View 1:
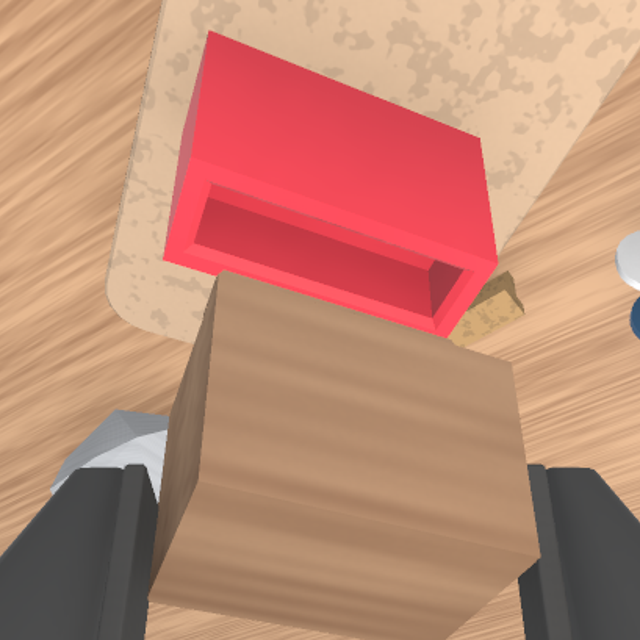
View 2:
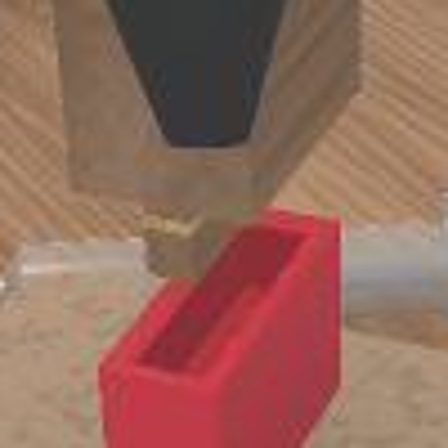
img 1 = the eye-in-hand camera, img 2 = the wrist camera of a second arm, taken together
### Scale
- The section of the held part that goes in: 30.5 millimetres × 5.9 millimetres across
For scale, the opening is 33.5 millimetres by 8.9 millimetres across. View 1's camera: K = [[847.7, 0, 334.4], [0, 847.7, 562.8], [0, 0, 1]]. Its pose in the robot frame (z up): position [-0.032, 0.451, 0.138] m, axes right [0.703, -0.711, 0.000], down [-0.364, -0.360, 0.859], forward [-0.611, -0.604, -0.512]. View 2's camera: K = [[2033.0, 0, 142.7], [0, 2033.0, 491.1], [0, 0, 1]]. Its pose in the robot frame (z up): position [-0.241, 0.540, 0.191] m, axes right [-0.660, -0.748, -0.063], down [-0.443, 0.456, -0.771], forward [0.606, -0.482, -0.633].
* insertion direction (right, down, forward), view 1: [0.00, -0.86, 0.51]
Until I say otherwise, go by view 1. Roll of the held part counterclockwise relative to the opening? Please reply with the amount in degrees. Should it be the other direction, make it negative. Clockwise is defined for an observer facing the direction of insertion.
0
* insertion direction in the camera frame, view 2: [0.06, 0.77, 0.63]
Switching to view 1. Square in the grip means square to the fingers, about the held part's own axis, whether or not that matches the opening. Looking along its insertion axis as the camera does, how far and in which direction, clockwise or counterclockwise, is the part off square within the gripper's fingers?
It's 22° clockwise off square in the fingers.
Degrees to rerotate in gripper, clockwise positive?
-22°
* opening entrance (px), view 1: (330, 262)
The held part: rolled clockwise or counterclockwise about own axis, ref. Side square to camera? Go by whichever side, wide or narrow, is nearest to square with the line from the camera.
clockwise
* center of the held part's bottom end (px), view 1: (333, 323)
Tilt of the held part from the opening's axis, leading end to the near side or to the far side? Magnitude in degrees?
0 degrees
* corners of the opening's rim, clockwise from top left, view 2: (244, 216), (308, 228), (201, 373), (132, 357)
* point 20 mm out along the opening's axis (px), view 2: (217, 148)
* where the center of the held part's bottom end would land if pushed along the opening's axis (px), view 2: (227, 289)
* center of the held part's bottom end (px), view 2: (224, 216)
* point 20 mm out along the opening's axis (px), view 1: (330, 379)
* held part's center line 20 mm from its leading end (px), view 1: (334, 453)
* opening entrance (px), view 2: (224, 290)
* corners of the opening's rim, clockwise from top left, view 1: (211, 189), (464, 275), (432, 323), (192, 248)
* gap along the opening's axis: 10 mm
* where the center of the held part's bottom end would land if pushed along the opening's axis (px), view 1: (334, 264)
